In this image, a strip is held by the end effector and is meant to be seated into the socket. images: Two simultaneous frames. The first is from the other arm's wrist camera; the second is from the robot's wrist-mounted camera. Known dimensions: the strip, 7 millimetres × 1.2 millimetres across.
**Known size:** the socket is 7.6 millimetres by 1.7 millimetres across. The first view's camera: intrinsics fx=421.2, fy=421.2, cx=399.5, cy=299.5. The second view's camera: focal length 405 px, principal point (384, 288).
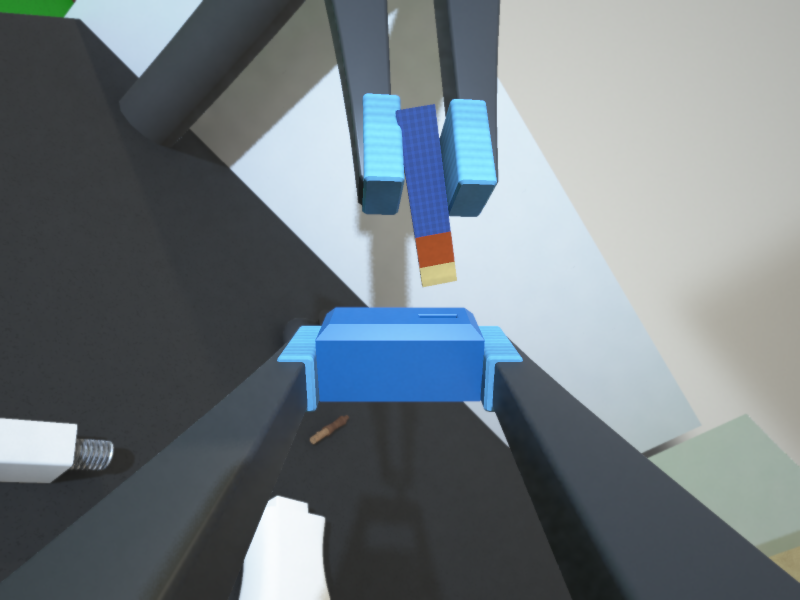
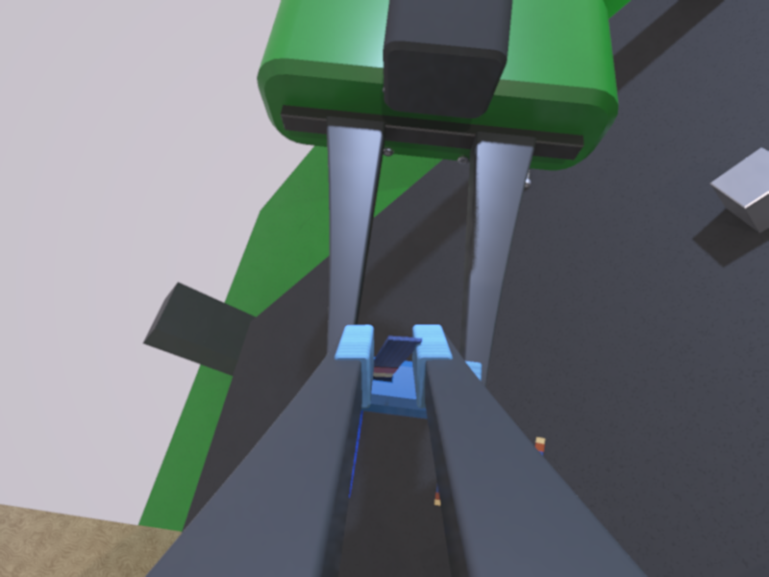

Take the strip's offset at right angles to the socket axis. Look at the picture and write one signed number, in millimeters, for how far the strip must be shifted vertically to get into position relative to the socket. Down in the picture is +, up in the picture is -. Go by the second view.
-0.7 mm
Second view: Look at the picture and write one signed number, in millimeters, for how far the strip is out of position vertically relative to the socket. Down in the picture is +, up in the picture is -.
+0.7 mm
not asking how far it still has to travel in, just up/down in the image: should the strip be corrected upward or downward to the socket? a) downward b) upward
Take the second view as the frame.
b
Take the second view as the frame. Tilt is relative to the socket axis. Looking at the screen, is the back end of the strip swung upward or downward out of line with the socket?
downward
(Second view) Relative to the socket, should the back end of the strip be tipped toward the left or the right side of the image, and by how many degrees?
Toward the left side, 9.2 degrees
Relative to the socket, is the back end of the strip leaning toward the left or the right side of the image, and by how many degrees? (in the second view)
Toward the right side, 9.2 degrees
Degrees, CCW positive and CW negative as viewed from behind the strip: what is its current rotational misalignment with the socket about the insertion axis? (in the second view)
6.6°
